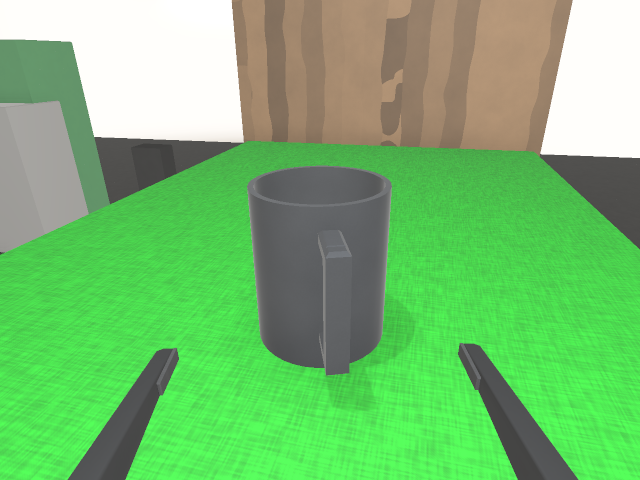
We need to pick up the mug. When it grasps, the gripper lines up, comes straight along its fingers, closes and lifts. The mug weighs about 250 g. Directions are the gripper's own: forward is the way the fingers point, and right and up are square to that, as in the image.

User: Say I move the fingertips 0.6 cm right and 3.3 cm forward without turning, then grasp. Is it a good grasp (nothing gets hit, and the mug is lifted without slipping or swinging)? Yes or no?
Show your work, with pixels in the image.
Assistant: Open fingertips: [213, 304] and [446, 300]
Their height above the table: 6.5 cm
Way in: clear.
Between the pads: nothing. They close 0.3 cm short of it.
Answer: No
